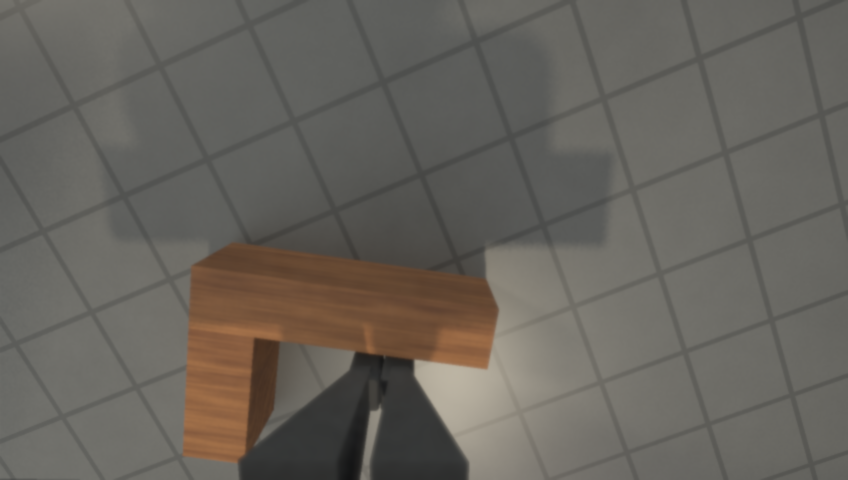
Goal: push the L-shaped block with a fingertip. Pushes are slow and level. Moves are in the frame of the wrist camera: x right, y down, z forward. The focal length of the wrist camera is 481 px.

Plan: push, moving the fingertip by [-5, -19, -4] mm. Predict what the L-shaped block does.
It slides, and turns counterclockwise by about 25° (seen from above).

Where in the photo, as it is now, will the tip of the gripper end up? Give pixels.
[362, 294]

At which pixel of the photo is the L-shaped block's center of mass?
[312, 325]
